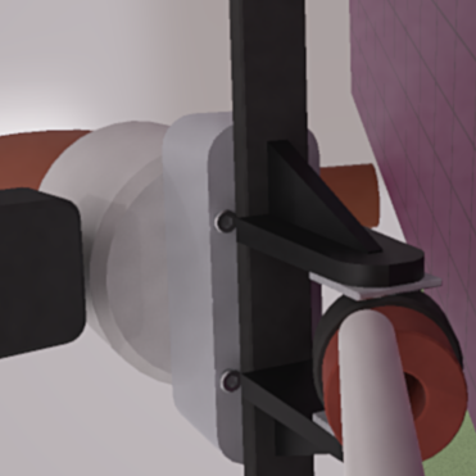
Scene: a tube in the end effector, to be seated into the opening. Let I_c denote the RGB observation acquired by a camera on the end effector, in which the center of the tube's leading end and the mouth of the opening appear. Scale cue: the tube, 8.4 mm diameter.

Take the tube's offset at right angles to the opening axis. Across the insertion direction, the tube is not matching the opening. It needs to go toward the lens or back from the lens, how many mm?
Back from the lens, 11.1 mm.

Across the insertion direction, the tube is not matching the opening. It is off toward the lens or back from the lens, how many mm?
Toward the lens, 11.1 mm.

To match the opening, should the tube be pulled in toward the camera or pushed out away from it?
Pushed out

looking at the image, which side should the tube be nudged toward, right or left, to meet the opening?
right

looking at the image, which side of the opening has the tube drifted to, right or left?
left

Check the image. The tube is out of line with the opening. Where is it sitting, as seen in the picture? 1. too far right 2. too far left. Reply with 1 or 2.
2

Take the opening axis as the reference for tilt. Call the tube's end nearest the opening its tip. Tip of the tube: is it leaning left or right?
Right.

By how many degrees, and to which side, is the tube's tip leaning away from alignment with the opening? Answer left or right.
2 degrees, right

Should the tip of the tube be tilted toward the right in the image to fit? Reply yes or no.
no
